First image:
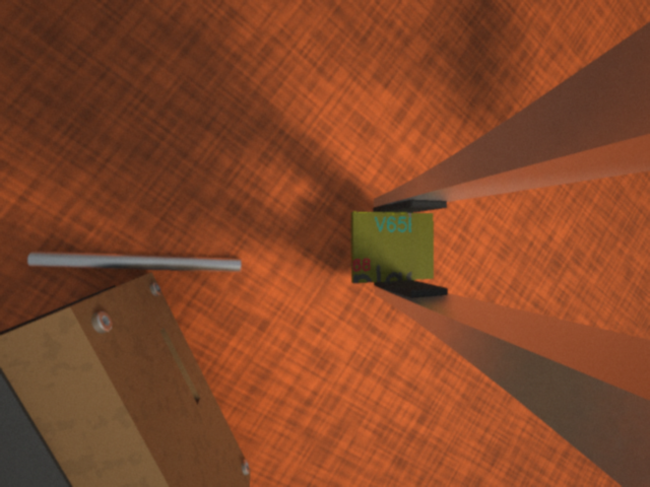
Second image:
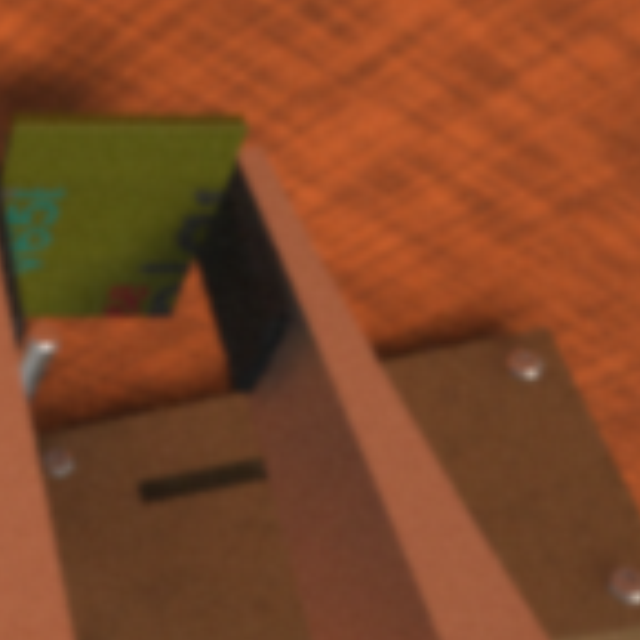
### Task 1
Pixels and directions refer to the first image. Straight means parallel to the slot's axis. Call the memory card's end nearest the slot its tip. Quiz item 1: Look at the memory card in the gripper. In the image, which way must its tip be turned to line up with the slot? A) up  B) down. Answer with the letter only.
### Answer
B
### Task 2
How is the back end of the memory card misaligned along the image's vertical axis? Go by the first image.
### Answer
Tilted down
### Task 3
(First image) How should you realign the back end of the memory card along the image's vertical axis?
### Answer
Tilt it up
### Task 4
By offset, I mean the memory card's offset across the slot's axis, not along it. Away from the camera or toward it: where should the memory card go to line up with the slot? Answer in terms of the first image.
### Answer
Away from it
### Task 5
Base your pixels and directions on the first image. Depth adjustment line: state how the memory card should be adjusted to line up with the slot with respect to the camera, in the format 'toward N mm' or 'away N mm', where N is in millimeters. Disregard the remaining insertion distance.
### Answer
away 6.4 mm
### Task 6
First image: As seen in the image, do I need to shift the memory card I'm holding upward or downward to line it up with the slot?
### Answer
downward
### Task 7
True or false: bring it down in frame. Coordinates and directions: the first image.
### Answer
True
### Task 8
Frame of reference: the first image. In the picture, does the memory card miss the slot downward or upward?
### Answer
It misses upward in the picture.
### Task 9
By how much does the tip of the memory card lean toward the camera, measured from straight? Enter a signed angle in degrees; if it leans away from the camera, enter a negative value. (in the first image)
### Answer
10°
